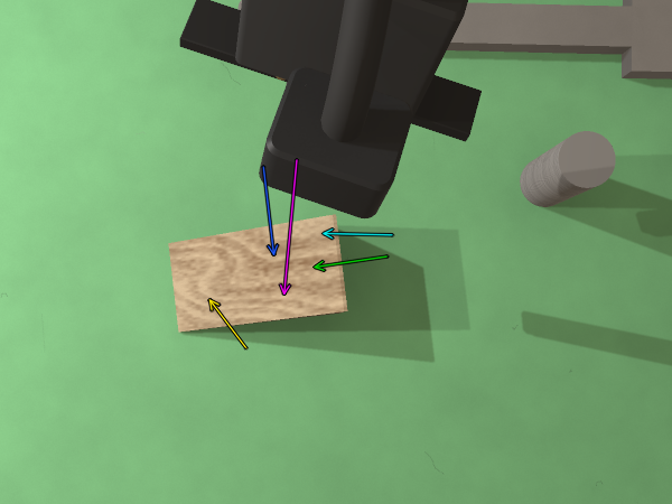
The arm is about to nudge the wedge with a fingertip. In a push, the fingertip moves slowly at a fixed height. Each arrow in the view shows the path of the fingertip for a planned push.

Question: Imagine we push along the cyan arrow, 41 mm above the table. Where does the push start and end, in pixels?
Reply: From (392, 235) to (323, 233)

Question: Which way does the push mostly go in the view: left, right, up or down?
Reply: left

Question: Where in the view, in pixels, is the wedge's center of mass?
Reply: (278, 273)

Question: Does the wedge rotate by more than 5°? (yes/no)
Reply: yes
